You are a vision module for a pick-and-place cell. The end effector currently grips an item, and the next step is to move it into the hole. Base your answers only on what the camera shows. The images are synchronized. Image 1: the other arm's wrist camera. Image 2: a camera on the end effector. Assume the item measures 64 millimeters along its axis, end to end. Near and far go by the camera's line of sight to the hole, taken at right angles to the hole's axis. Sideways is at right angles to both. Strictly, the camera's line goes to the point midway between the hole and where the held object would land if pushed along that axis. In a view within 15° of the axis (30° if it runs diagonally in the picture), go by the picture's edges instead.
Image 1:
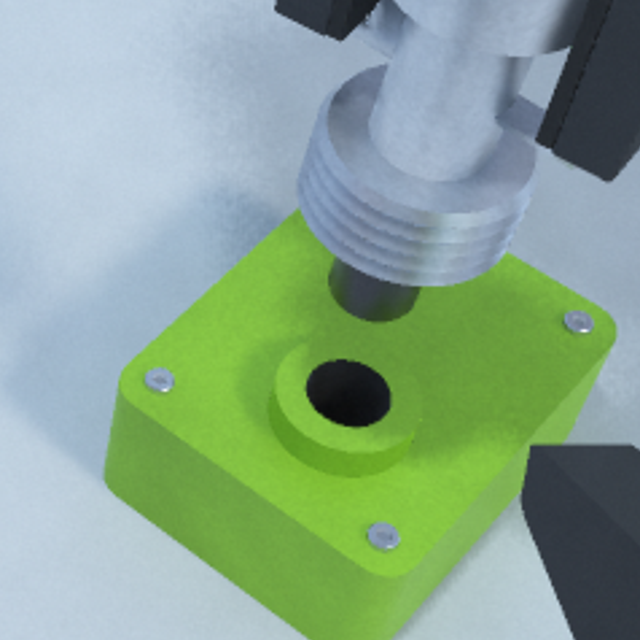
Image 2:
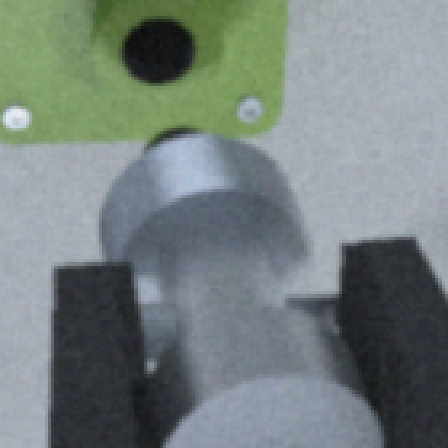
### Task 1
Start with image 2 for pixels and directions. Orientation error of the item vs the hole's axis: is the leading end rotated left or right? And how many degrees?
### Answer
Left, 2°
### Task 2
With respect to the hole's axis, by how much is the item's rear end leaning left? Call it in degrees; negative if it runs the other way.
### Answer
-2
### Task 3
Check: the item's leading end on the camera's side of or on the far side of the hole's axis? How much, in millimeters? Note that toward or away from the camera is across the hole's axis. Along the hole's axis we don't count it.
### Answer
Far side, 4.4 mm
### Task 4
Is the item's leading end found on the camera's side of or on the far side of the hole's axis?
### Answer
Far side
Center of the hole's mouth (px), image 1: (348, 393)
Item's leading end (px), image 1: (371, 289)
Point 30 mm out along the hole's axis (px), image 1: (396, 248)
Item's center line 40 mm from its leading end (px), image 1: (459, 61)
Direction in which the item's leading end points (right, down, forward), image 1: [-0.02, 0.63, 0.78]
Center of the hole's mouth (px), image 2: (158, 51)
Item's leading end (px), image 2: (178, 160)
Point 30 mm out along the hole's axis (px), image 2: (180, 145)
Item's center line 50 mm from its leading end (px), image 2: (246, 382)
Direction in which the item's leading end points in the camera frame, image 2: [-0.07, -0.52, 0.85]
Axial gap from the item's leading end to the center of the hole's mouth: 26.2 mm
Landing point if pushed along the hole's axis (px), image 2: (159, 78)
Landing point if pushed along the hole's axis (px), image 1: (331, 412)
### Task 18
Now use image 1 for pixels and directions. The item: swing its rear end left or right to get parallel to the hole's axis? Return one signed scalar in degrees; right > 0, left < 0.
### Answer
-2
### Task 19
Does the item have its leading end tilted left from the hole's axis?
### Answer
Yes
